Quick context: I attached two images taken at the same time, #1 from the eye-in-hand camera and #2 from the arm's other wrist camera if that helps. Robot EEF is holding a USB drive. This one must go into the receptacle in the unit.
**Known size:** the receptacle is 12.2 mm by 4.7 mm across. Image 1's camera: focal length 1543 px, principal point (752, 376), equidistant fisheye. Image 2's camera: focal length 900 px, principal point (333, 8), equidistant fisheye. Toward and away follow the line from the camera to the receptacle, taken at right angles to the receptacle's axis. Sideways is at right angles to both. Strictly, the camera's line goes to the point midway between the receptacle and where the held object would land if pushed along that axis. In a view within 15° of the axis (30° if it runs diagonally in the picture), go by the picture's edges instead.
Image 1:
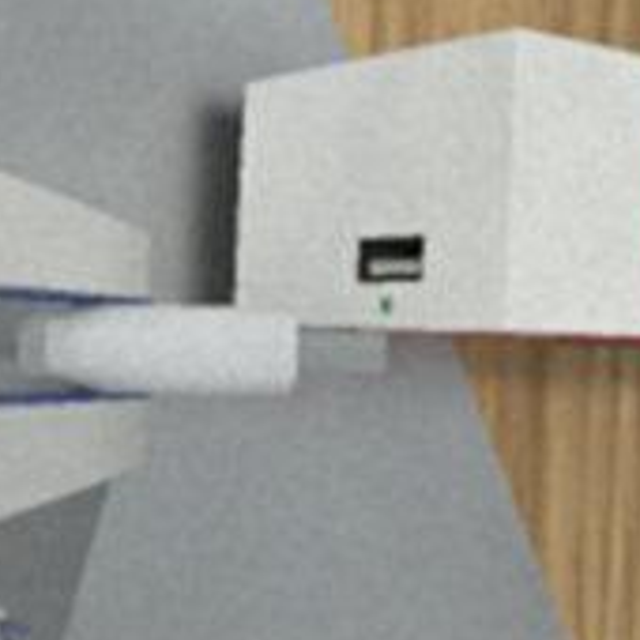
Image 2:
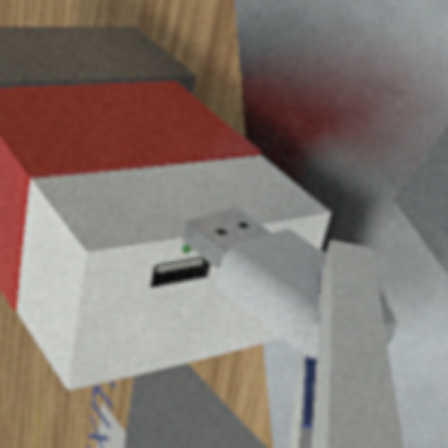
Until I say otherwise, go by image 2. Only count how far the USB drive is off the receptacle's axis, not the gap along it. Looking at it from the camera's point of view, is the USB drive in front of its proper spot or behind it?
front
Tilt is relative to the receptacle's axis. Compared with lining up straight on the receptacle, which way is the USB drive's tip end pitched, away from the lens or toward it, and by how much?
Toward the lens, 6°
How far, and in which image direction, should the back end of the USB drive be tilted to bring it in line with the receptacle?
6° to the left
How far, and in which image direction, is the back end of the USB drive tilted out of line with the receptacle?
6° to the right
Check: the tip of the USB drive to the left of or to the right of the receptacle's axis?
Right
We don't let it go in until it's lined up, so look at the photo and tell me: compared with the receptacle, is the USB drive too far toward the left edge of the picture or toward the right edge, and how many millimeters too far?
Toward the right edge, 9.7 mm
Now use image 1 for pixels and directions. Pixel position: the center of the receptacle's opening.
(389, 259)
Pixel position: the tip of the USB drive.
(363, 352)
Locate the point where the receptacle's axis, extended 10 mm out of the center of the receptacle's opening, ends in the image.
(317, 254)
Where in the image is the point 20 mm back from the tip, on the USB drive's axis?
(201, 349)
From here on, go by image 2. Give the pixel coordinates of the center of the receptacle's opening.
(181, 271)
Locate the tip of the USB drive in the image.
(209, 223)
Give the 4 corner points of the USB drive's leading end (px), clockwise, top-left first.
(185, 219), (235, 206), (231, 227), (181, 241)
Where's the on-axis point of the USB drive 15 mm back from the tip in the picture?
(266, 266)
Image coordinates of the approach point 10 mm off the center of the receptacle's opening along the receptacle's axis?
(210, 302)
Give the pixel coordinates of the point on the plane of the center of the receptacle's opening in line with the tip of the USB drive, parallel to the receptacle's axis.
(206, 220)
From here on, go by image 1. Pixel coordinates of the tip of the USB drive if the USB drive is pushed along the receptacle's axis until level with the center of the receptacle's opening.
(370, 352)
